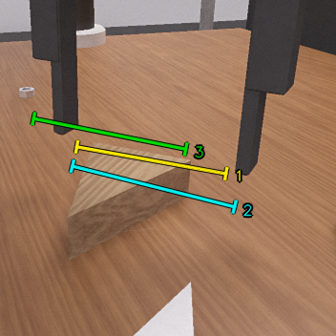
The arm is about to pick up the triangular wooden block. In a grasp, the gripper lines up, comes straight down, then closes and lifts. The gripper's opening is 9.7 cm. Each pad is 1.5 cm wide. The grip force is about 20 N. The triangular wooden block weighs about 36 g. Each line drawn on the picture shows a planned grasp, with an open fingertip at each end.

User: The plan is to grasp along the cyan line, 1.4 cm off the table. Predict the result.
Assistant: It's held firmly, and lifts cleanly.
